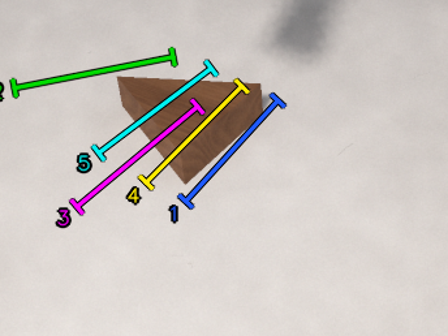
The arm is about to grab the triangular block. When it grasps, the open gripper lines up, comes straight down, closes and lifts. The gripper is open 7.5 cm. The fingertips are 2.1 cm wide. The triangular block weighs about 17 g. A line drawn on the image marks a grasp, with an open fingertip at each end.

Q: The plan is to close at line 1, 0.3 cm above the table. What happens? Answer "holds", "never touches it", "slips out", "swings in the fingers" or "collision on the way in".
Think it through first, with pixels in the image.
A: Open fingertips: (185, 201) and (277, 100)
Way in: clear.
The fingers overlap it by 1.4 cm from their tips.
Width at the pads: 5.5 cm
Once gripped, the pads press on it head-on.
Weight: about 17 g
Center of mass: (187, 118), 1.9 cm horizontally from the middle of where it's gripped
The pads can hold that.
Answer: holds
